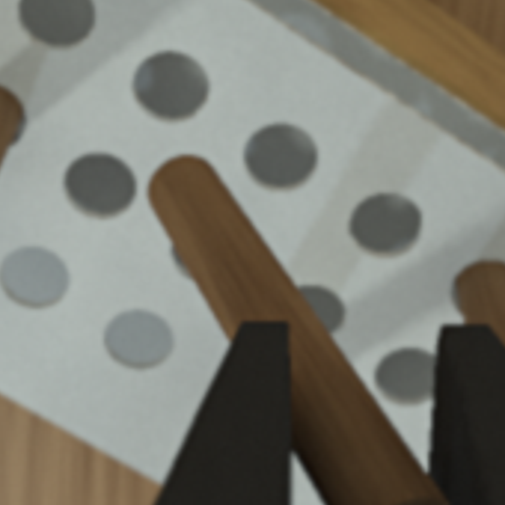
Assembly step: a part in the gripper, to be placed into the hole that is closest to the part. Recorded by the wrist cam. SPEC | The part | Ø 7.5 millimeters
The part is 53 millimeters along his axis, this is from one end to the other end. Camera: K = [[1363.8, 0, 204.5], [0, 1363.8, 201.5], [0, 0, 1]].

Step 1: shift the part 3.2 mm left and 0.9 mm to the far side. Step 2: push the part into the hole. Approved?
No. Swing the part's rear end 20° left, pivoting on its tip. Then make that move, and slide it straight in.
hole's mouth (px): [170, 87]
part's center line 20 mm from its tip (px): [247, 290]
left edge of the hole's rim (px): [132, 80]
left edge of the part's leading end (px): [147, 187]
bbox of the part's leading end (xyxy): [147, 154, 218, 220]
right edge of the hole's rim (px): [208, 94]
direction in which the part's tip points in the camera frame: [-0.30, -0.46, 0.84]
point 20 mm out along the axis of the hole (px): [157, 157]
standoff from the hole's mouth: 28.0 mm
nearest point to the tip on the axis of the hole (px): [150, 190]
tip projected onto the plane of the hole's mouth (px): [198, 85]
